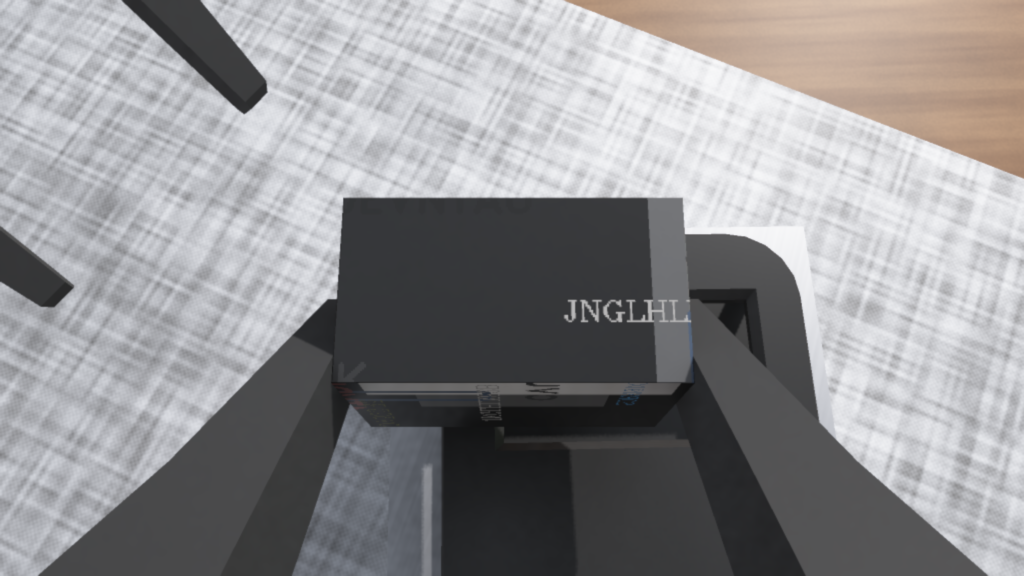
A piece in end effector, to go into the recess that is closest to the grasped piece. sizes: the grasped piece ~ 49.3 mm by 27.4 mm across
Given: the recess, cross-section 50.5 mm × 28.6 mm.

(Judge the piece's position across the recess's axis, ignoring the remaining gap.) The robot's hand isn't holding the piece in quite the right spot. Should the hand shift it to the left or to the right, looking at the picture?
It should shift it to the right.
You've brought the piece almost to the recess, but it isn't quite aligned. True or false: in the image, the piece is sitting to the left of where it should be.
True
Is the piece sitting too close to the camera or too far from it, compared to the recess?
Too close
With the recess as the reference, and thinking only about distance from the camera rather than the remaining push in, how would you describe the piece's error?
Closer to the camera than the target
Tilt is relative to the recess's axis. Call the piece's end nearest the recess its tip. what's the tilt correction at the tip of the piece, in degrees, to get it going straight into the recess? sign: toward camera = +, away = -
+3°
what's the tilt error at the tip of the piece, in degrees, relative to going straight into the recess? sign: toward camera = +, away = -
-3°
